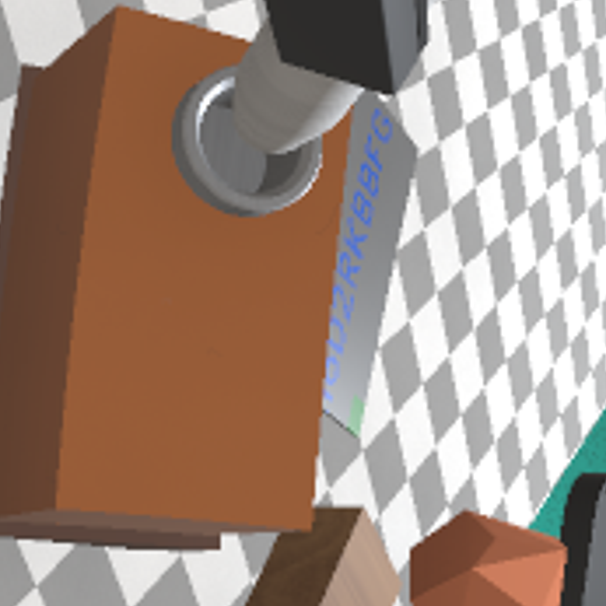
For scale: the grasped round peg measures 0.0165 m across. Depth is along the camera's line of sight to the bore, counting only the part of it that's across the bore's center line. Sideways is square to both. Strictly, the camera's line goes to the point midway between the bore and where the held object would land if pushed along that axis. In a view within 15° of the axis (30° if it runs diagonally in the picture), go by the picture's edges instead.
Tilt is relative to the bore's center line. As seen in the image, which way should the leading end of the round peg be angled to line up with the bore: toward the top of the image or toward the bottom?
top
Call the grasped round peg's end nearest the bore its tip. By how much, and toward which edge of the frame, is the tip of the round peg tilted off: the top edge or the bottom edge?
17° toward the bottom edge
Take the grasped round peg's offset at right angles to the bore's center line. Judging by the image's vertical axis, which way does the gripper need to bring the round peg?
Down
